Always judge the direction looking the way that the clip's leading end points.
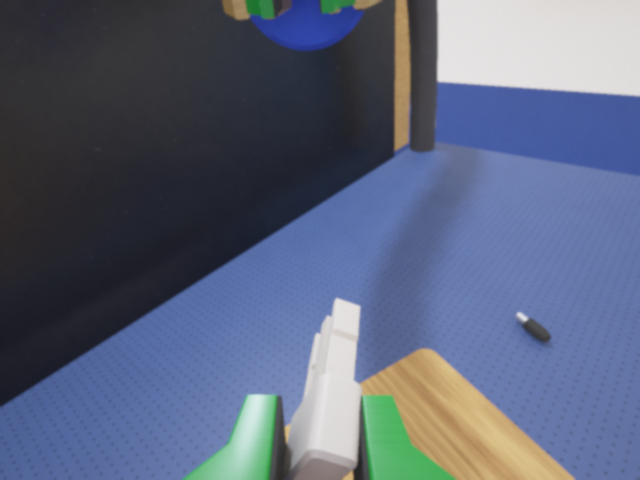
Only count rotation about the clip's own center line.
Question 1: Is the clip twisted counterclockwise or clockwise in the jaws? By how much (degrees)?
clockwise, 19°
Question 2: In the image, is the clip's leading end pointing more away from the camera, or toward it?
away
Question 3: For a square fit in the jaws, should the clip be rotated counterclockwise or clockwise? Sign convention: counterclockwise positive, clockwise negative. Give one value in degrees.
19
